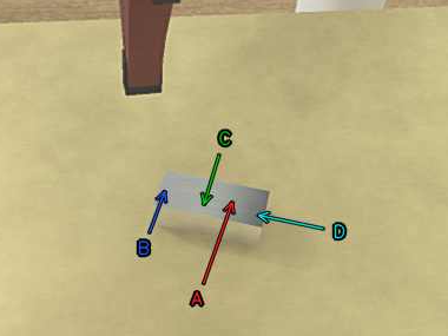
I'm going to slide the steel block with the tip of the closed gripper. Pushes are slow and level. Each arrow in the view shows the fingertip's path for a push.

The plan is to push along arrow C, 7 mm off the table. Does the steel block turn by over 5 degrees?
Yes.
